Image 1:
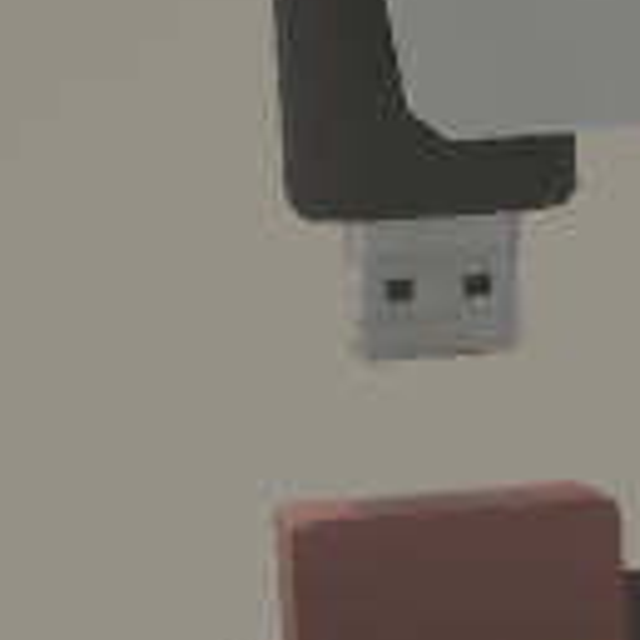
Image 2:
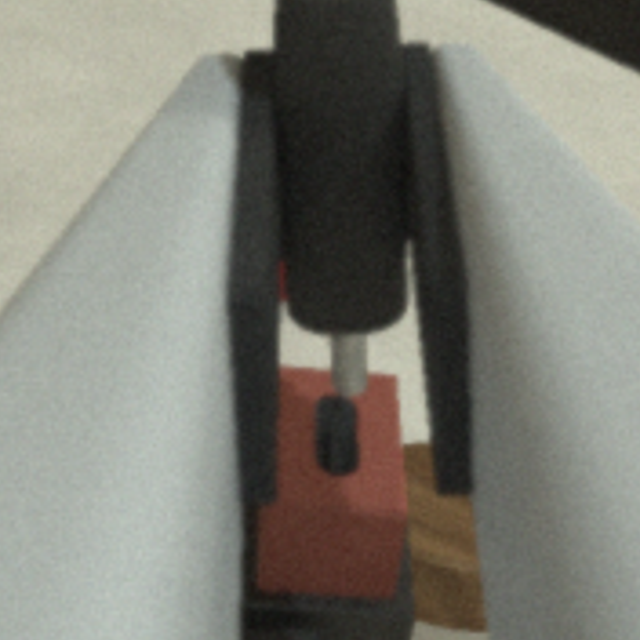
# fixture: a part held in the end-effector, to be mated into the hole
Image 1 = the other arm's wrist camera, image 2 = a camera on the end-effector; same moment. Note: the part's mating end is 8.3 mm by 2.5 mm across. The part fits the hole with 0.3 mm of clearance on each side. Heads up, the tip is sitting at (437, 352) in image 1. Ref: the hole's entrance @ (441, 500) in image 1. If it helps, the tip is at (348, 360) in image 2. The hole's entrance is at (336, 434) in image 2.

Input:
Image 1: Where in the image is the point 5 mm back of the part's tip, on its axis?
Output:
(433, 247)

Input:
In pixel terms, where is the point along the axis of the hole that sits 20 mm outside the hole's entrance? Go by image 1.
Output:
(413, 71)

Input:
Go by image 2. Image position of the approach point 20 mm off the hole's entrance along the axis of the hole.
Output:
(371, 204)

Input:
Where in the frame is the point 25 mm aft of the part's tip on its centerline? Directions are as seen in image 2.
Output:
(337, 52)

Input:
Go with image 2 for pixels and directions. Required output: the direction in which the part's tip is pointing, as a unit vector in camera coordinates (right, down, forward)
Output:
[0.03, 0.88, 0.48]

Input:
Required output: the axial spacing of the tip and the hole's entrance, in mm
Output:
7.0 mm

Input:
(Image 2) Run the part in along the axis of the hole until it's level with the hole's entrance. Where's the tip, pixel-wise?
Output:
(337, 436)

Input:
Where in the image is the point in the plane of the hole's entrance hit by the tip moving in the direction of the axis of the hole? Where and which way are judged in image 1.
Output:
(447, 499)

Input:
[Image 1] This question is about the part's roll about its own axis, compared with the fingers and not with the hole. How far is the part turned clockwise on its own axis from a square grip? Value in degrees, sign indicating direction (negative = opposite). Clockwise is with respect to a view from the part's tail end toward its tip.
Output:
0

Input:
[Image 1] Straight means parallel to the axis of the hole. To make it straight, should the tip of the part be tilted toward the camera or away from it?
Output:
The tip should be tilted 9° toward the camera.

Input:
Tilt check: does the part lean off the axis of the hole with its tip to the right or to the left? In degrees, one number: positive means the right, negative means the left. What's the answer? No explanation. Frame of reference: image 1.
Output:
-1
